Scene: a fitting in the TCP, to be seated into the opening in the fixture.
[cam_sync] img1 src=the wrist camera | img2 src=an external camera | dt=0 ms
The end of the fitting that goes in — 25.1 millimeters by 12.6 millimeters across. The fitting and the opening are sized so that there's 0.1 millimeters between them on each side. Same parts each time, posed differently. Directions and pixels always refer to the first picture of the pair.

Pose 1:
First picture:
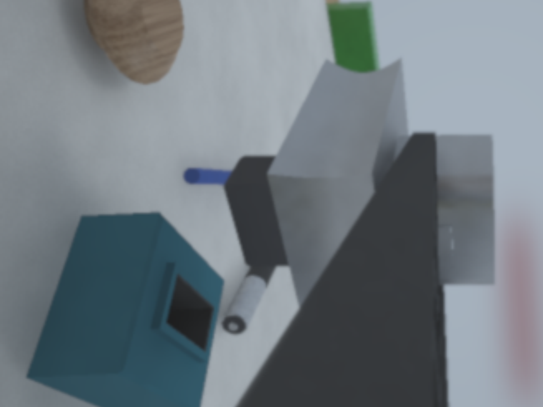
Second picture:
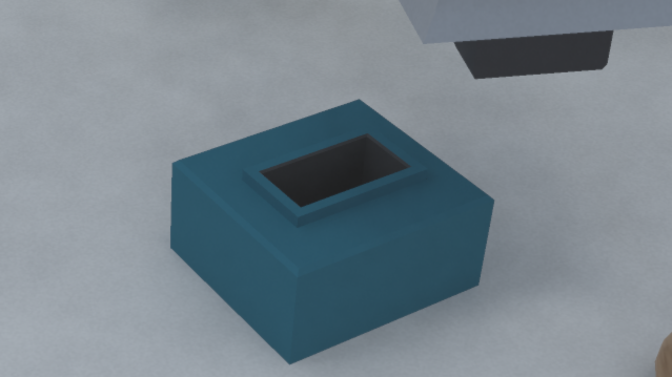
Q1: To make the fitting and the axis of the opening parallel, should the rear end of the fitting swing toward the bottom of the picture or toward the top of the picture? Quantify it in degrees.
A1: Up, 2°

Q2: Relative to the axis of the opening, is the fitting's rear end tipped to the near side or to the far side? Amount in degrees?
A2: 0°

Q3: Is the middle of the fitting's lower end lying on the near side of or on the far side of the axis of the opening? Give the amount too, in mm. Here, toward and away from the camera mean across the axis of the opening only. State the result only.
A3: Near side, 22.4 mm

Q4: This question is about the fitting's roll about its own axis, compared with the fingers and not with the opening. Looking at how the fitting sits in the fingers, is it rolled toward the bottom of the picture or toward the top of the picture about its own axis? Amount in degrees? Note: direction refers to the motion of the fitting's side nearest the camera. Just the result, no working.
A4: 0°

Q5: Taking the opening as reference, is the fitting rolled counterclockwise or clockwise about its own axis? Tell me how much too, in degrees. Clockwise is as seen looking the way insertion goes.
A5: Clockwise, 24°

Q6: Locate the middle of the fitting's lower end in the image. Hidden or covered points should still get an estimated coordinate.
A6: (242, 211)

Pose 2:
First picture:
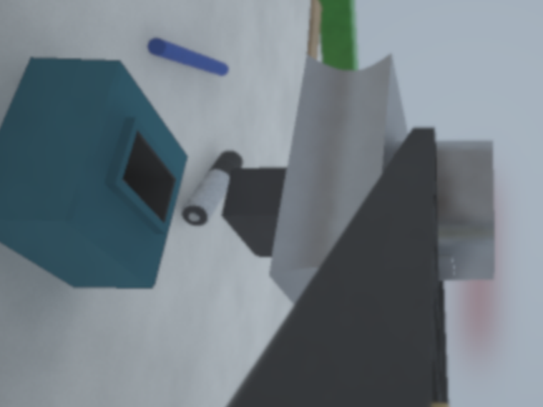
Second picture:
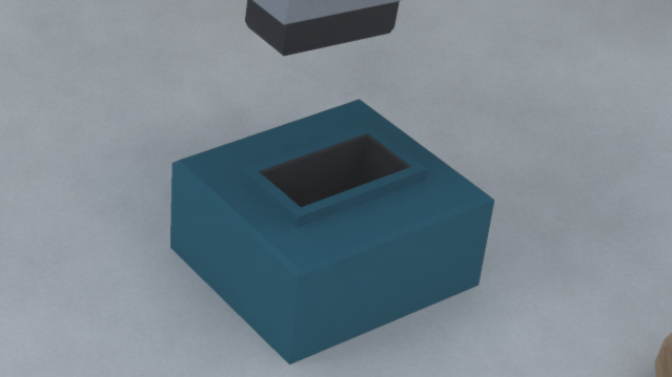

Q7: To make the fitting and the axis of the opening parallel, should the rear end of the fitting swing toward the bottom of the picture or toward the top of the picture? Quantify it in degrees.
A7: Down, 2°

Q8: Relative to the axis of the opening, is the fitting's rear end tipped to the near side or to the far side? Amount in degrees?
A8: Near side, 4°

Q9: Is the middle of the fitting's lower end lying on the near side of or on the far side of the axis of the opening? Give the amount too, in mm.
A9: Near side, 4.9 mm

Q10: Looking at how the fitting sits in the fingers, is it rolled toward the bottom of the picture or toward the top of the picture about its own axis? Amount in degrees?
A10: Down, 27°

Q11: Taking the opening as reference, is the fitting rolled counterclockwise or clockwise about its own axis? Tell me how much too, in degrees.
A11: Clockwise, 2°

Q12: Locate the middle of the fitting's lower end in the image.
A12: (243, 214)

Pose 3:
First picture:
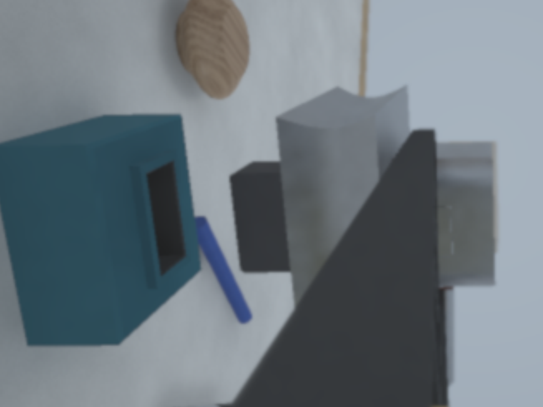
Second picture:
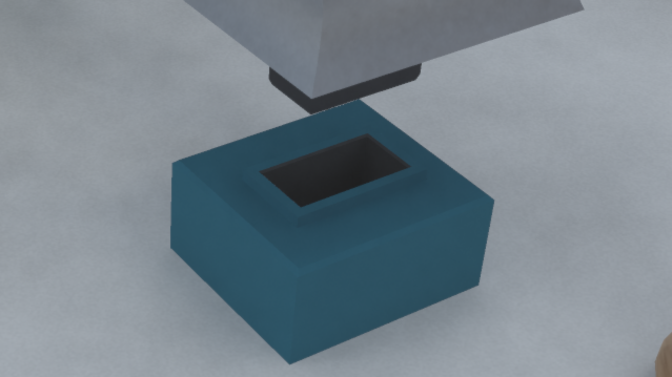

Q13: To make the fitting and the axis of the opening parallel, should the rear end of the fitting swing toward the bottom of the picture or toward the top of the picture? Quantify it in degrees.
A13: 0°

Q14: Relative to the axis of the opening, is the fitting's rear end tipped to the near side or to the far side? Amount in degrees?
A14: 0°

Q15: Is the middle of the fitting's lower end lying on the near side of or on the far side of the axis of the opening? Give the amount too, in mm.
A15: 0.0 mm

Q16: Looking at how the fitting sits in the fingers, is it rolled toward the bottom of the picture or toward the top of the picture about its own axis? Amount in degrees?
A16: Up, 19°

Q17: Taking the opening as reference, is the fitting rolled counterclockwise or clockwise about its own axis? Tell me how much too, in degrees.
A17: 0°

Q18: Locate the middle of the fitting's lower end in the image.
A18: (243, 216)

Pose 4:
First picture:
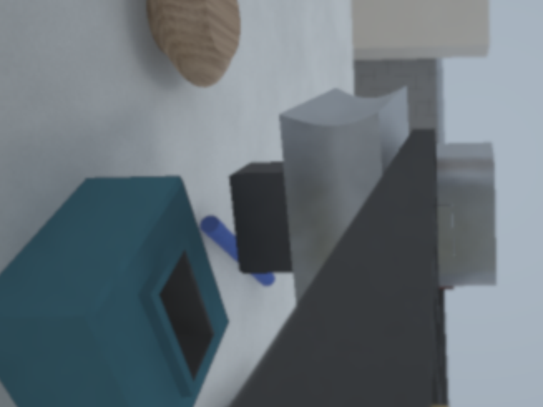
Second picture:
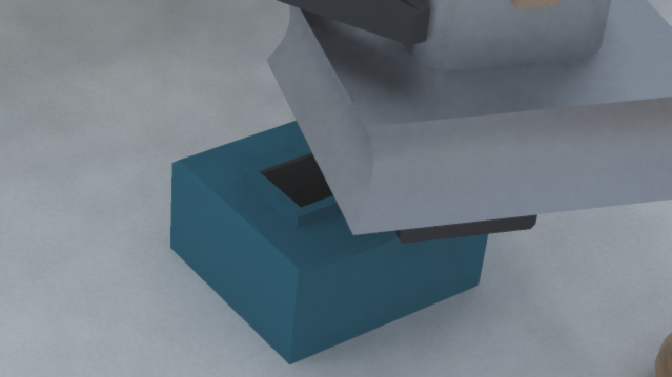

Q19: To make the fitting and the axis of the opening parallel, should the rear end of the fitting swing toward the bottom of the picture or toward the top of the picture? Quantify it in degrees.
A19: 0°

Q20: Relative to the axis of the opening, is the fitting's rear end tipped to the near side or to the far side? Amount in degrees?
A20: 0°

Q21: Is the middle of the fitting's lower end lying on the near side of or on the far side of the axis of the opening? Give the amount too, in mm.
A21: Far side, 17.5 mm

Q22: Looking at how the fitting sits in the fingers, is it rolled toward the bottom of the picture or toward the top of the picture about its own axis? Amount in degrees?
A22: Up, 20°

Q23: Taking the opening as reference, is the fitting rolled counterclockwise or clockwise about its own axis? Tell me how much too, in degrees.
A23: Clockwise, 20°

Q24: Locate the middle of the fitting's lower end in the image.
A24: (242, 216)
